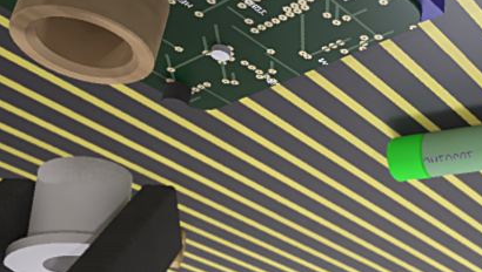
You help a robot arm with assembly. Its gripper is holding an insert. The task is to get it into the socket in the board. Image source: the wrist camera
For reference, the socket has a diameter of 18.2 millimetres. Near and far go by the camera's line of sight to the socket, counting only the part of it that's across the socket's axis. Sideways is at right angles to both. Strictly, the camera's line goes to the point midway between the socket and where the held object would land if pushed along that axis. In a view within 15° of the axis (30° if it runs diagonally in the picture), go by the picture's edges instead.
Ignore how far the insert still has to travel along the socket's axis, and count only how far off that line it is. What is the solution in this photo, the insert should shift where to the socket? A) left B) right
A
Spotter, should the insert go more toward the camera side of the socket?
Yes
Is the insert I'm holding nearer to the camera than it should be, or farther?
It's farther than it should be.
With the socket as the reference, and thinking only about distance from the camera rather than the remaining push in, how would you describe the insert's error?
Further from the camera than the target
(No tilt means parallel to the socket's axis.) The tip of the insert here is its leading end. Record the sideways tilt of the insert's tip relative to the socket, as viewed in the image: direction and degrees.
Left, 7°
